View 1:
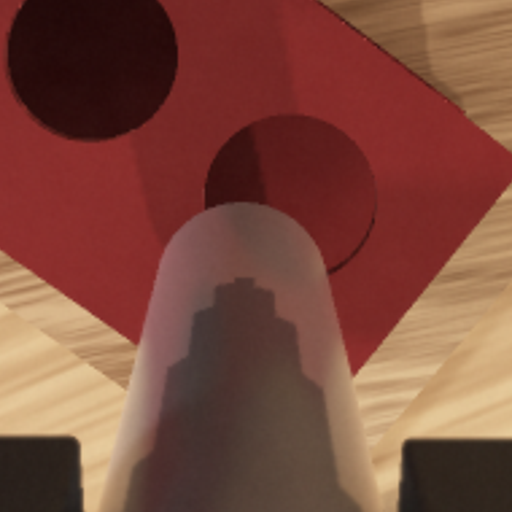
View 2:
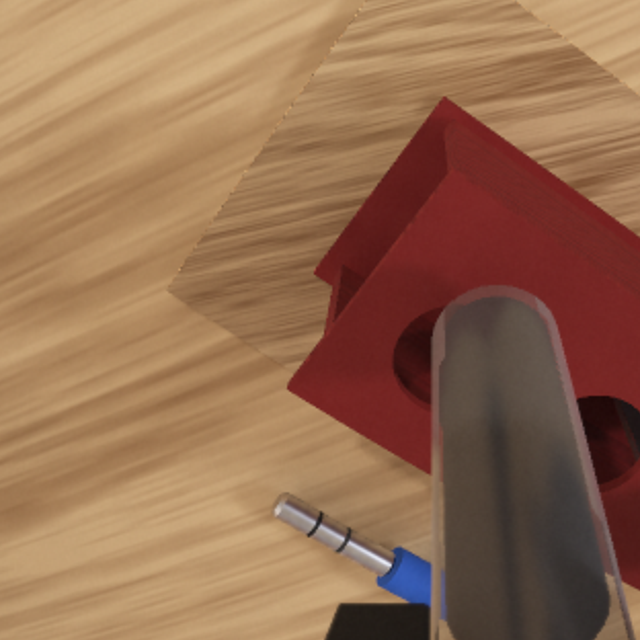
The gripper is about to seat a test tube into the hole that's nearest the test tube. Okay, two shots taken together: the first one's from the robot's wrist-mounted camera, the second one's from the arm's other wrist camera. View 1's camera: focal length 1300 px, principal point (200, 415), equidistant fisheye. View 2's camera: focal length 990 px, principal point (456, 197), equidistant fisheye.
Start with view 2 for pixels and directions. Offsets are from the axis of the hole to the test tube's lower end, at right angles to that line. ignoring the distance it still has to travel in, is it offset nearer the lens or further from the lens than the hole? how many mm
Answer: nearer the lens, 6.7 mm
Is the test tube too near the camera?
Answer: Yes
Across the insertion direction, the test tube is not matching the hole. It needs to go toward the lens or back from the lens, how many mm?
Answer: Back from the lens, 6.7 mm.
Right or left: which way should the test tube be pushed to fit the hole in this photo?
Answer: It should be pushed to the left.
